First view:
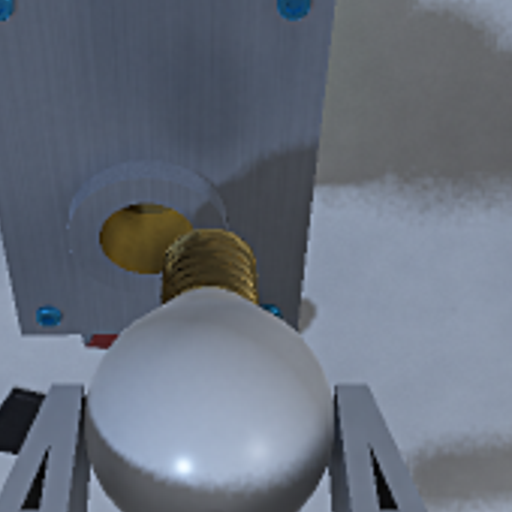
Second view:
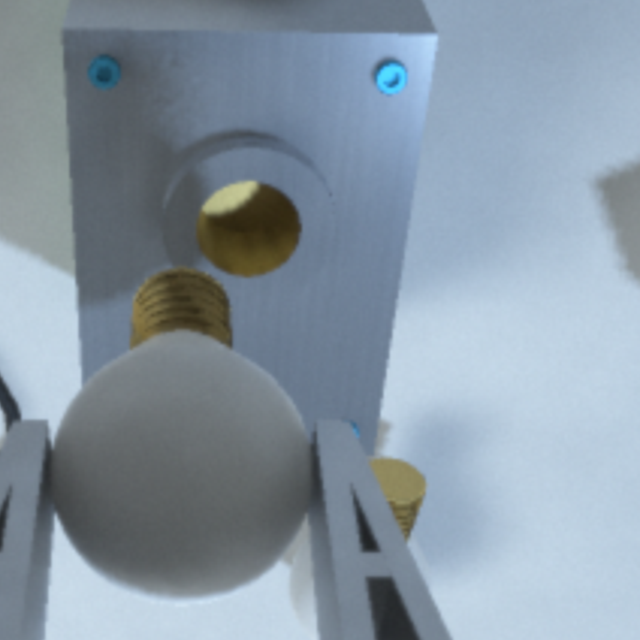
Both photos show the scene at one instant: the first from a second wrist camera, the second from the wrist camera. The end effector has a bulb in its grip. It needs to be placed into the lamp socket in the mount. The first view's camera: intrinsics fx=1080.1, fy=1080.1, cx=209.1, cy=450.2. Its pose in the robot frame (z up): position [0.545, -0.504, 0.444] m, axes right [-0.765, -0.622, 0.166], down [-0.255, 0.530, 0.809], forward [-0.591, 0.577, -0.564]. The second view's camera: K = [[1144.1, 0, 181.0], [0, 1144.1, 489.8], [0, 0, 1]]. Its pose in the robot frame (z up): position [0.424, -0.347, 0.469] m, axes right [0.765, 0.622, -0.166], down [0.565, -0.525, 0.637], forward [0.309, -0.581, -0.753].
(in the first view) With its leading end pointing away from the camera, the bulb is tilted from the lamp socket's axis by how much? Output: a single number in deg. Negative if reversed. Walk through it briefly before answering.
Leading end at (209, 264)
30 mm back along its center line: (209, 410)
If it were straight, that would be at (213, 429)
The difference has a component of 17.7 px towards the camera
At about 4.61 px/mm, that's 17.7 / 4.61 = 3.8 mm
Its rear end leans asin(3.8 / 30) = 7° that way, so its leading end points away from the camera
Answer: 7

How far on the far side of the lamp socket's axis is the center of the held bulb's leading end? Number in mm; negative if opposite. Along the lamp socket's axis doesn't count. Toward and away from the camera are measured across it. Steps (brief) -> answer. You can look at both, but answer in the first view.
The first view: leading end at (209, 264), lamp socket at (147, 240)
The second view: leading end at (181, 305), lamp socket at (248, 230)
Let g be the gap along the axis, d the offset away from the first view's camera, and s the offset to the right in the first view
s ≈ 9.3 mm
In the first view it looks 3.2 mm out along the axis: 0.69 g + 0.72 d - 0.03 s = 3.2
In the second view it looks 9.5 mm out along the axis: 0.46 g - 0.88 d - 0.1 s = 9.5
Solving: g = 11.3 mm, d = -6.0 mm
Answer: -6.0
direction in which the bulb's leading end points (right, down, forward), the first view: [0.00, -0.74, 0.67]
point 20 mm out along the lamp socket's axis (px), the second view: (252, 303)
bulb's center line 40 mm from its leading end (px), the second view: (181, 521)
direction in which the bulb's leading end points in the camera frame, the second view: [0.00, -0.74, 0.67]
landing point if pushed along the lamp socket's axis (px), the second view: (182, 265)
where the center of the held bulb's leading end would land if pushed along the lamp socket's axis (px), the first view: (208, 211)
